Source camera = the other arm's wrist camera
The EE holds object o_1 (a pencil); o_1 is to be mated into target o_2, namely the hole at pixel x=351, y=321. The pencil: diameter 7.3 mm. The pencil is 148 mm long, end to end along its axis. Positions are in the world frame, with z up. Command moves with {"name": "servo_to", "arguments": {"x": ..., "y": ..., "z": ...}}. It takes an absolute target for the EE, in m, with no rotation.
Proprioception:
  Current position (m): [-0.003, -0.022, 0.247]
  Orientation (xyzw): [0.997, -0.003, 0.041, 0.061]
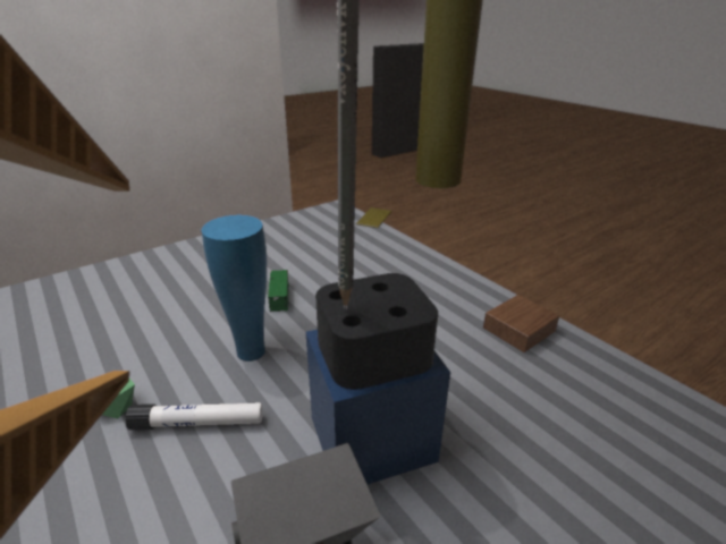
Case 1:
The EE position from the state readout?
[-0.003, -0.022, 0.247]

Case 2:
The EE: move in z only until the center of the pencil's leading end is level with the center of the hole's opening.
{"name": "servo_to", "arguments": {"x": -0.003, "y": -0.022, "z": 0.247}}

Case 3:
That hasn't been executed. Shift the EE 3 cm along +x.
{"name": "servo_to", "arguments": {"x": 0.027, "y": -0.022, "z": 0.247}}
